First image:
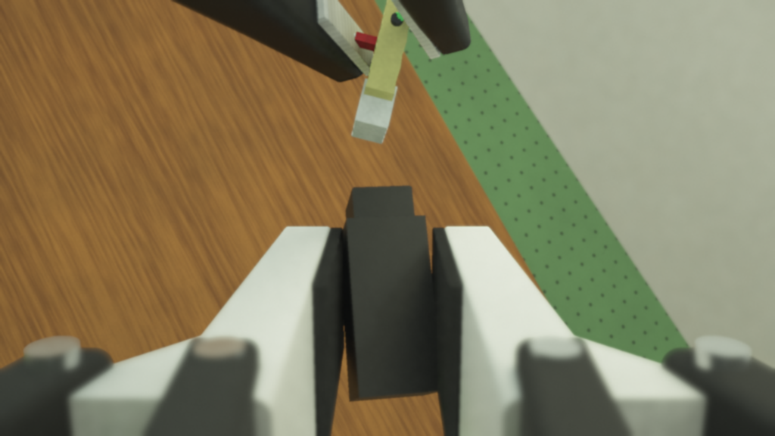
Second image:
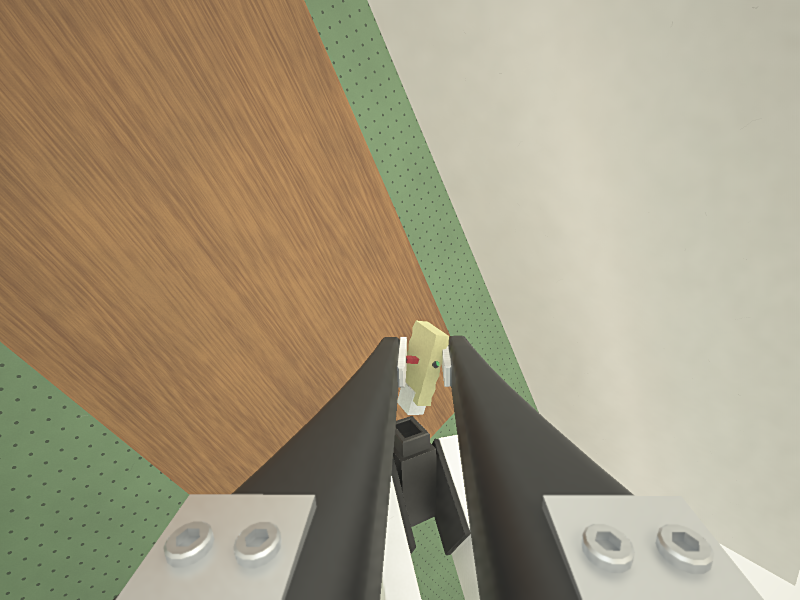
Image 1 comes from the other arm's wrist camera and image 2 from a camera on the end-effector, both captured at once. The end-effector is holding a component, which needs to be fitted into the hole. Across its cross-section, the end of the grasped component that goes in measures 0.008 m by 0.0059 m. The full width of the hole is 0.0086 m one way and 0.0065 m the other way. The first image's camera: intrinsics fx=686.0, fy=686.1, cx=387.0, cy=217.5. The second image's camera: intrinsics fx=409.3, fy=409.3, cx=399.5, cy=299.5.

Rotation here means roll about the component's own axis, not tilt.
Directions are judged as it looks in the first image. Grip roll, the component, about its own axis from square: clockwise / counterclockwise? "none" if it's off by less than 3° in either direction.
clockwise
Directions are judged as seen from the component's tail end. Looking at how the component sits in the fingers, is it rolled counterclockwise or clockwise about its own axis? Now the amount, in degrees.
counterclockwise, 30°
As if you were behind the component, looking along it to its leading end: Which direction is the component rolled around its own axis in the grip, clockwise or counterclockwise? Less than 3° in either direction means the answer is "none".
counterclockwise
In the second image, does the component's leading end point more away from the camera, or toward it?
away
